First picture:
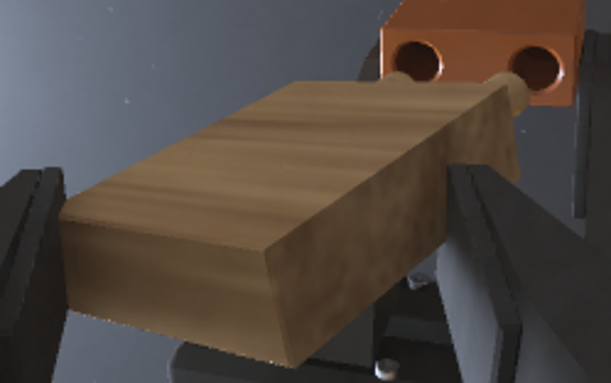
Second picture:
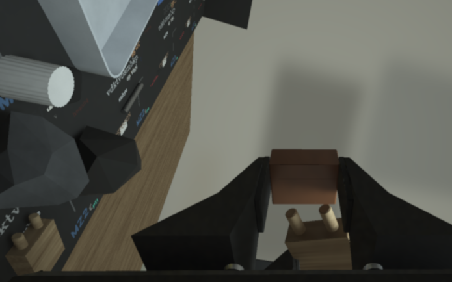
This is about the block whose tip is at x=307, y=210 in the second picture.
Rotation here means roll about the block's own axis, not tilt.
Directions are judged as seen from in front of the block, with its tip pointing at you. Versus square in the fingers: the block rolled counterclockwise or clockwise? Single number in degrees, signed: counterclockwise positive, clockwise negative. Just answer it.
-14
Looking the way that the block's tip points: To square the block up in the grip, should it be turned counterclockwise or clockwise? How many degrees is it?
clockwise, 14 degrees
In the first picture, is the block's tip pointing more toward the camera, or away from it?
away
